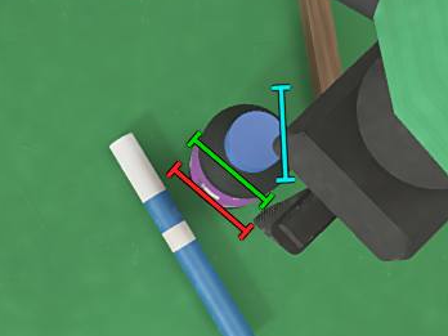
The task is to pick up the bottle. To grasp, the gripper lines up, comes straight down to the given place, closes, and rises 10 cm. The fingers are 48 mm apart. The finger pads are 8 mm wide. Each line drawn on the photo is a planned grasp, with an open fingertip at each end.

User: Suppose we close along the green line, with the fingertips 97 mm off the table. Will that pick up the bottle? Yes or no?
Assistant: No
